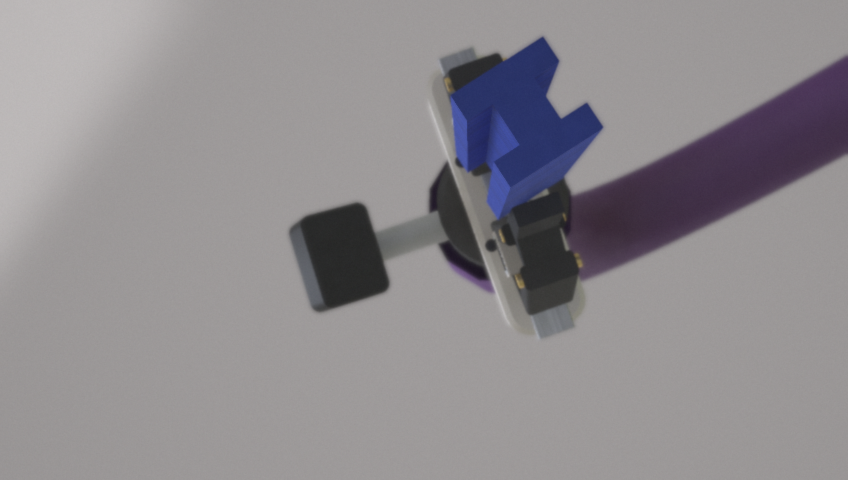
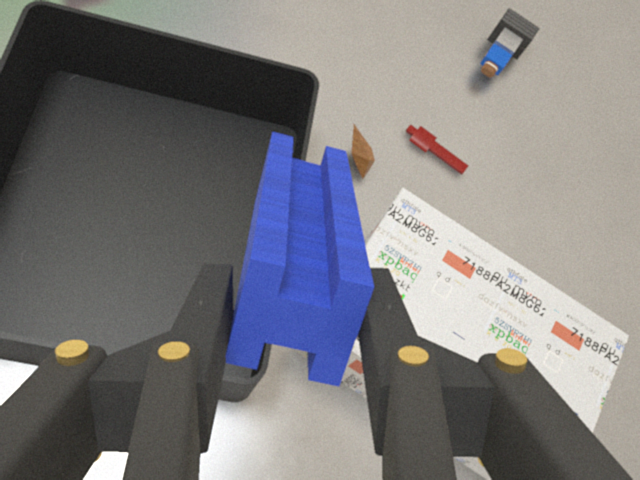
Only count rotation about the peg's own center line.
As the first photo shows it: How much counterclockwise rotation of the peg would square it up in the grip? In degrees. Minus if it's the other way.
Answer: -13
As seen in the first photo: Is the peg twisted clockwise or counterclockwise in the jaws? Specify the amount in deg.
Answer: Counterclockwise, 13 degrees
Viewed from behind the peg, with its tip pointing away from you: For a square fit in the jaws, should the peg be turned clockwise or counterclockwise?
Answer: Counterclockwise
